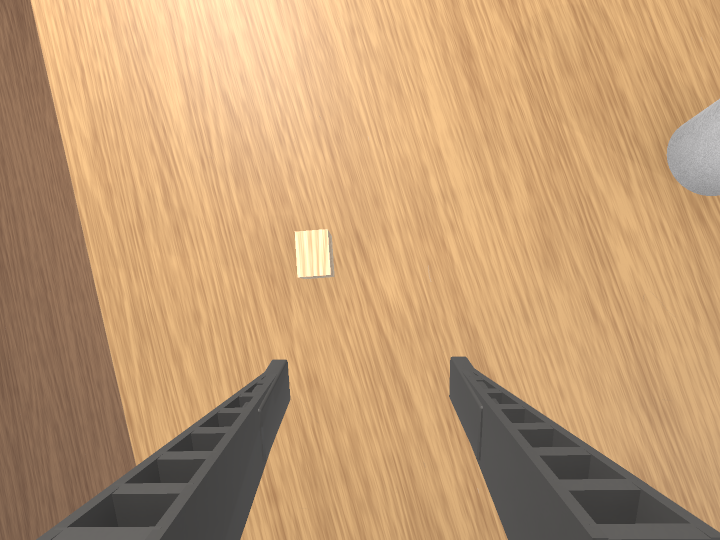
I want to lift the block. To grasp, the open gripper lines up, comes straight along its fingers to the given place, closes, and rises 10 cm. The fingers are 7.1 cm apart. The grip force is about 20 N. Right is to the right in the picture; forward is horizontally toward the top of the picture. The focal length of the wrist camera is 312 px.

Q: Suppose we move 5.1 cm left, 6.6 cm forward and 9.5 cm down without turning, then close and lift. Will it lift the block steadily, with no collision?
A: Yes.

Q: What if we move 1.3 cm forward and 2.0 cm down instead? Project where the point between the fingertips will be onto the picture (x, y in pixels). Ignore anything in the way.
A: (368, 342)

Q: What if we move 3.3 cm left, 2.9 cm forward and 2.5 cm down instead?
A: (305, 309)
